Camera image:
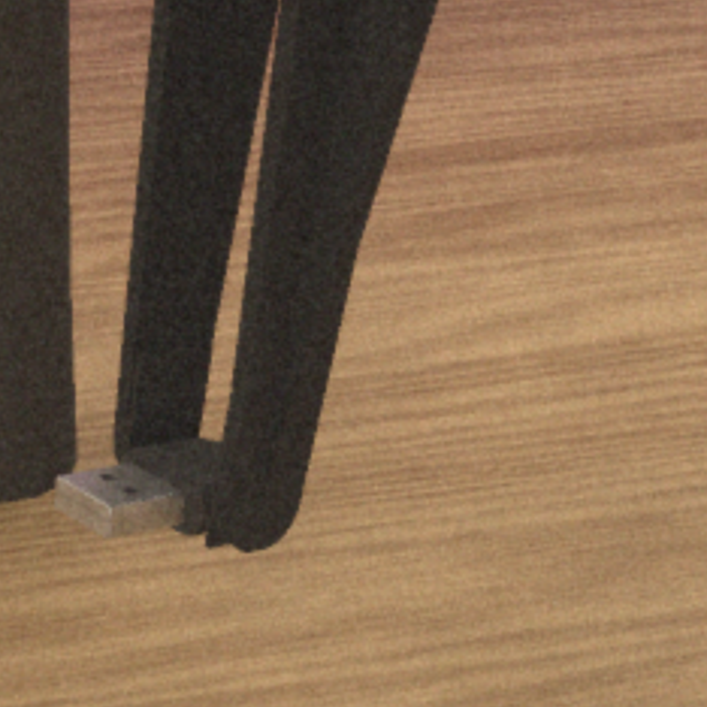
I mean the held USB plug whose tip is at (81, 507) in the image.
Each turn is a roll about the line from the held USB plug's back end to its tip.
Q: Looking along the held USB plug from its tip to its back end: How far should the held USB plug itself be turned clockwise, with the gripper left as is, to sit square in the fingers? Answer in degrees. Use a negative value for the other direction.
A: 6
